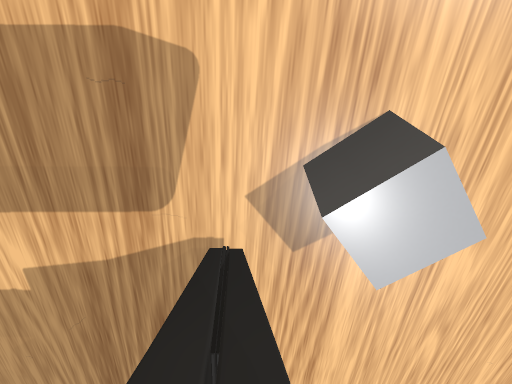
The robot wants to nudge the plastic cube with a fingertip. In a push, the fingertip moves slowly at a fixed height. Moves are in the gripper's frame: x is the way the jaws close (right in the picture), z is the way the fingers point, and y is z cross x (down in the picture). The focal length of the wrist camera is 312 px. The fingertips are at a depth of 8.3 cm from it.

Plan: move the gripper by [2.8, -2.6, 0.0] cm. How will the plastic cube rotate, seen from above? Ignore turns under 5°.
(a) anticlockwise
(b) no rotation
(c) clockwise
c
